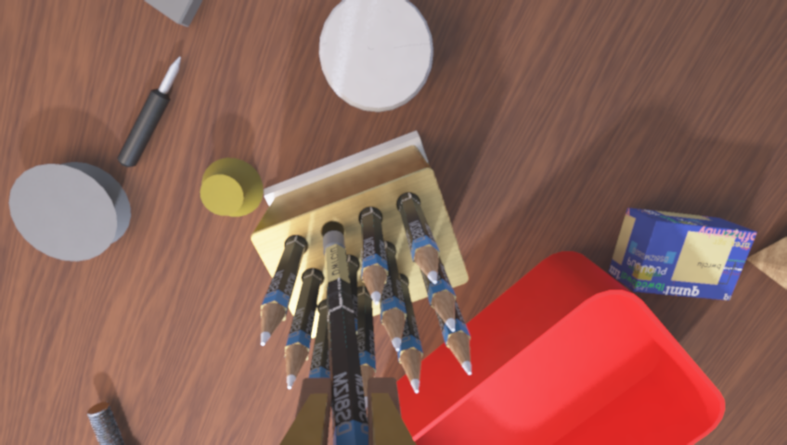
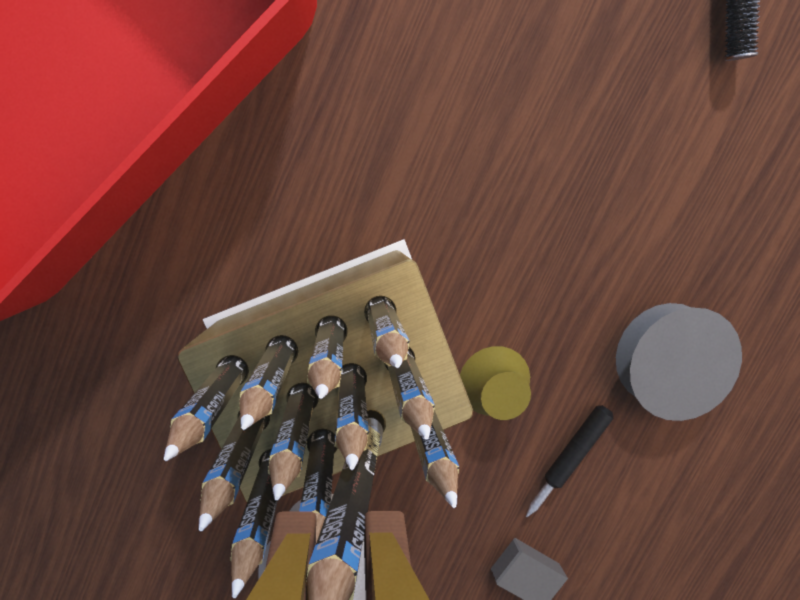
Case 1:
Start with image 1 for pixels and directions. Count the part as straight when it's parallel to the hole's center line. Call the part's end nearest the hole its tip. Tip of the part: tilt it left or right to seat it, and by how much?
Right by 6.7°
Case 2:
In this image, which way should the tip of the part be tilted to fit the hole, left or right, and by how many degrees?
Right, 6.7 degrees
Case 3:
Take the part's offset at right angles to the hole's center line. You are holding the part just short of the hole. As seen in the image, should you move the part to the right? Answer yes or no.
No
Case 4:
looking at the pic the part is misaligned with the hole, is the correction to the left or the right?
to the left
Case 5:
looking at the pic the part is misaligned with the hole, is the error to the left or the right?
to the right
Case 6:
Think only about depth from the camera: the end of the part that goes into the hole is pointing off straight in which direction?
Toward the camera
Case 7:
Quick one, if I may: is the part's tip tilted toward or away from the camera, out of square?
Toward
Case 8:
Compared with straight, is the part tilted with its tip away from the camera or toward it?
It's tilted with its tip toward the camera.
